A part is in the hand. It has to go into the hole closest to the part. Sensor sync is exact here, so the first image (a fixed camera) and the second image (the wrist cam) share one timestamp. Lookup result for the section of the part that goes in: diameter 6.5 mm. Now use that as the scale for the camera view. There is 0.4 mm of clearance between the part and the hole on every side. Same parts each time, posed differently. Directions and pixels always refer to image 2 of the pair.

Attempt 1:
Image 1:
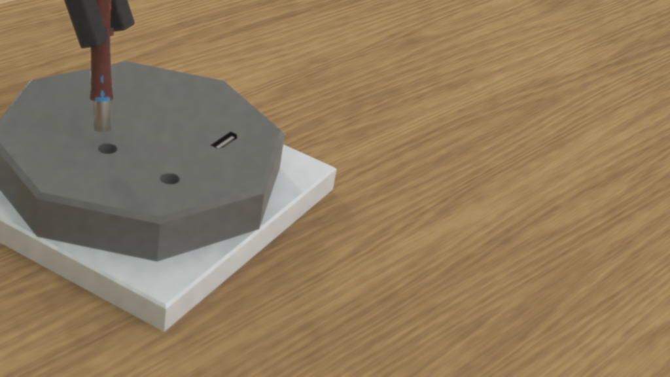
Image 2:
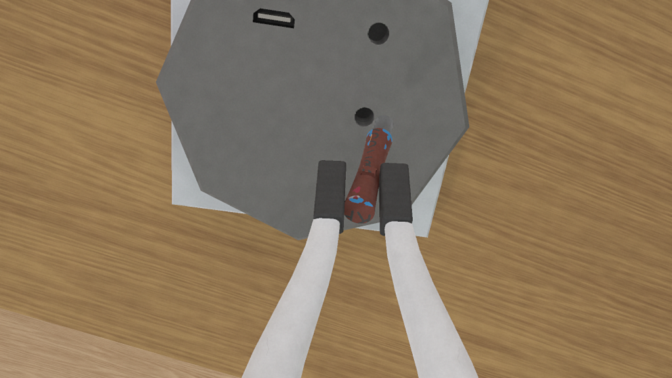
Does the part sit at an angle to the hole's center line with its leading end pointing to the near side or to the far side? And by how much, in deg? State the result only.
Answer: Near side, 8°
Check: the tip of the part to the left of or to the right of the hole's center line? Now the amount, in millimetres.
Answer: Right, 6 mm
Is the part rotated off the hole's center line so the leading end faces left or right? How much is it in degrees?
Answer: Right, 14°
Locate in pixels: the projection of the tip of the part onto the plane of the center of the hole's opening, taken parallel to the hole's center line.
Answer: (381, 114)
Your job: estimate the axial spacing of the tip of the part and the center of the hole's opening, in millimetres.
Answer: 12 mm

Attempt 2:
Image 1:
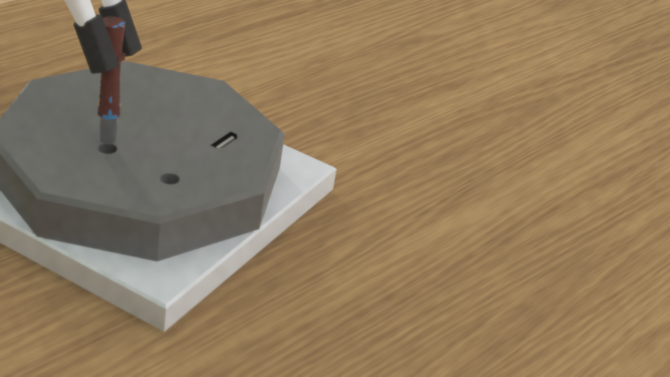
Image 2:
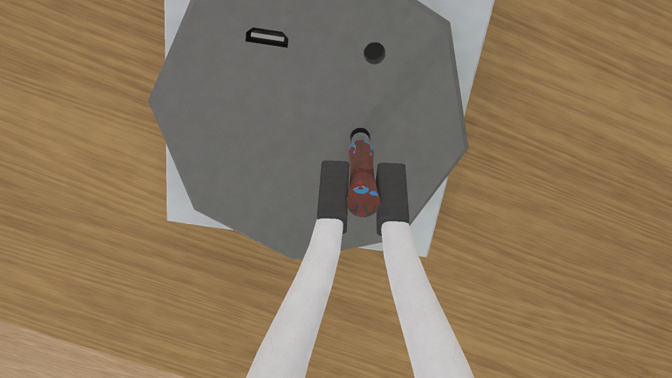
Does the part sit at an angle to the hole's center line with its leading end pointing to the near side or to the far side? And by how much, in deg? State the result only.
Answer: 0°
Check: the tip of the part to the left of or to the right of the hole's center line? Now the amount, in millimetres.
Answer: 0 mm
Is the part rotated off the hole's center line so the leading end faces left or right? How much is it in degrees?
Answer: 0°
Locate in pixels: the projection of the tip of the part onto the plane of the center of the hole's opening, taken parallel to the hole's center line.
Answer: (360, 137)
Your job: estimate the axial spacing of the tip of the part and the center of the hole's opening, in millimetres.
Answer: 4 mm

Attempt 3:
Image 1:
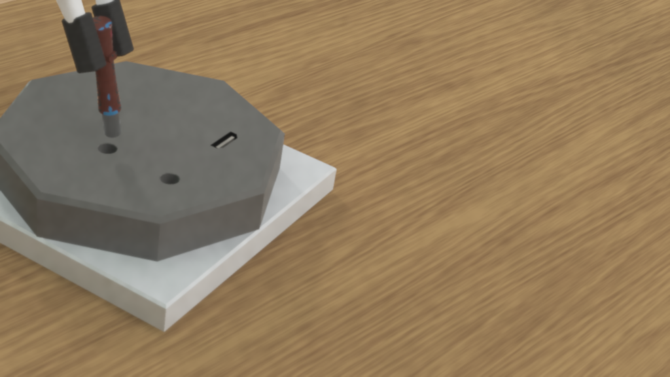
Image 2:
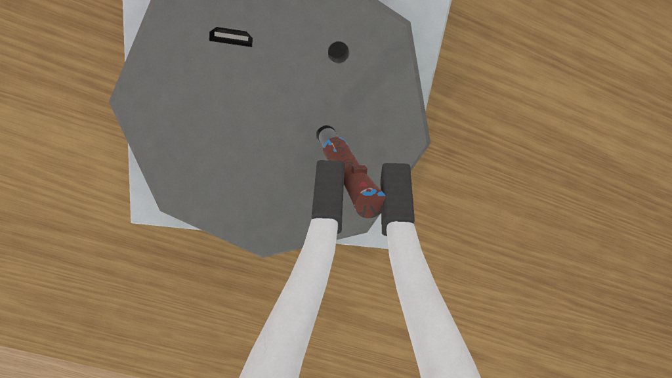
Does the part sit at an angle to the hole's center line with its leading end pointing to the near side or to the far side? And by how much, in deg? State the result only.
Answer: Near side, 4°
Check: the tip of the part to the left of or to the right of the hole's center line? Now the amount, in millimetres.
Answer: 0 mm
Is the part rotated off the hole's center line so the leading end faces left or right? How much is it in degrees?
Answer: Left, 10°
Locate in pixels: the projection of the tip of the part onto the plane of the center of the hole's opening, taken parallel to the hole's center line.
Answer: (326, 129)
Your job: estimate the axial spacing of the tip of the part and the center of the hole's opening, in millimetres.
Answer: 8 mm

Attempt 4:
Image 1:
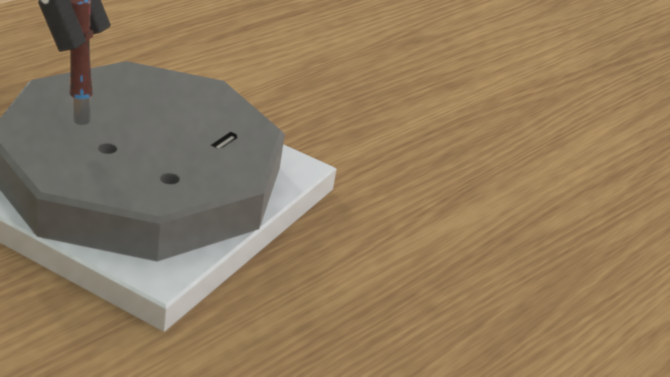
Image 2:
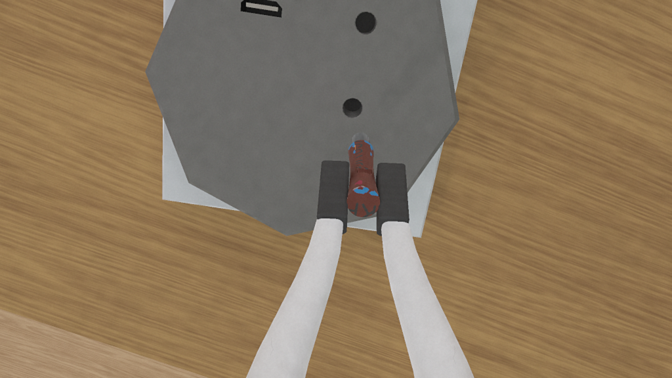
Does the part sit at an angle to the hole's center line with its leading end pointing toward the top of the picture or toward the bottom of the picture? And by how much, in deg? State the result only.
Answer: Up, 3°
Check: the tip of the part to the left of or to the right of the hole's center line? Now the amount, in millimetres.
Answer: Right, 3 mm
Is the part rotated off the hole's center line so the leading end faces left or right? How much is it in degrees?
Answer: 0°
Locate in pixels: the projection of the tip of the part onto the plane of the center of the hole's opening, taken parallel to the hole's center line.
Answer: (360, 133)
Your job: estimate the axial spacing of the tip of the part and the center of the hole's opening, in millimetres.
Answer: 11 mm

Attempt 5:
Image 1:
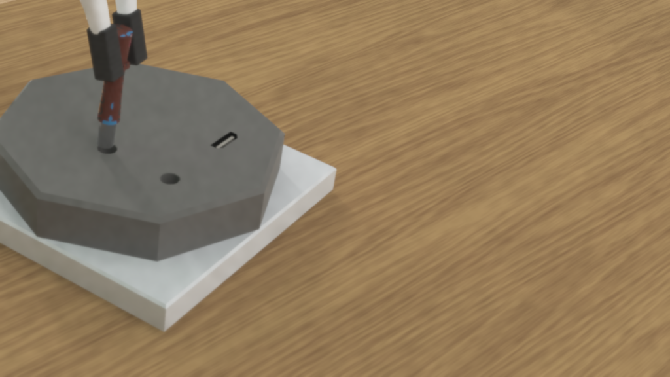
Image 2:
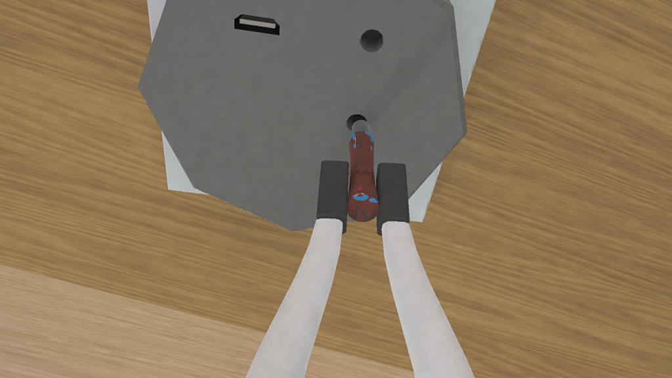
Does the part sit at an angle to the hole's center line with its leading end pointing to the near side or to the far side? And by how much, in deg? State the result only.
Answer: Far side, 5°
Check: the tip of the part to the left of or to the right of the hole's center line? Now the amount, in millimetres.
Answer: Right, 1 mm
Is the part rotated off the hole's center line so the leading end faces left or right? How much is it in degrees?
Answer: 0°
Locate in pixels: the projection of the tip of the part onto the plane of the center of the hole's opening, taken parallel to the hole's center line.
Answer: (361, 124)
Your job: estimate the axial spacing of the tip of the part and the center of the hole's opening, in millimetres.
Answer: 3 mm
